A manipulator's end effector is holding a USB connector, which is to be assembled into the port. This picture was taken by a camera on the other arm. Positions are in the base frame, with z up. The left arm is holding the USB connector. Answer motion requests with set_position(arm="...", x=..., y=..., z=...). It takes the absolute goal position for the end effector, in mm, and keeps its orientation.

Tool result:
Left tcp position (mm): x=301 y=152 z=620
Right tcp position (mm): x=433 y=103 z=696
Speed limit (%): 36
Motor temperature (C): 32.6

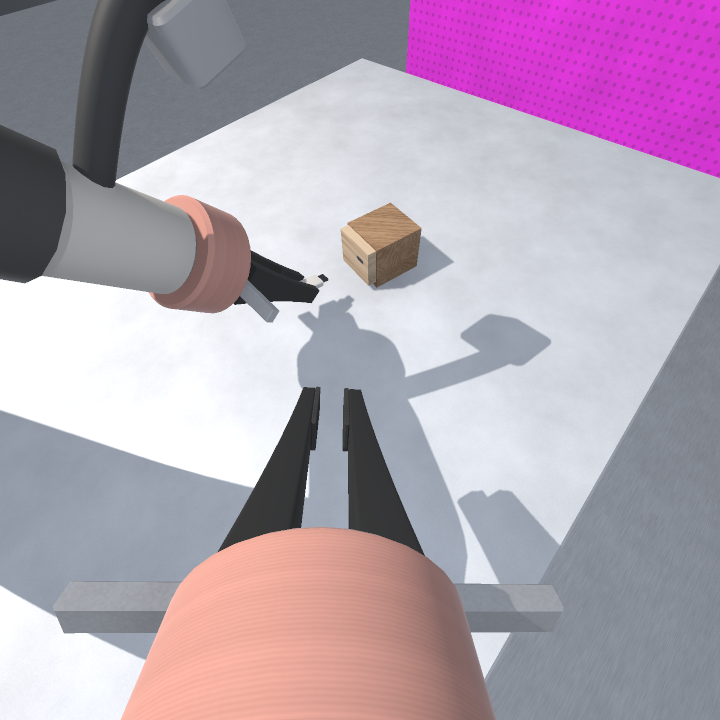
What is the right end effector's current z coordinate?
696
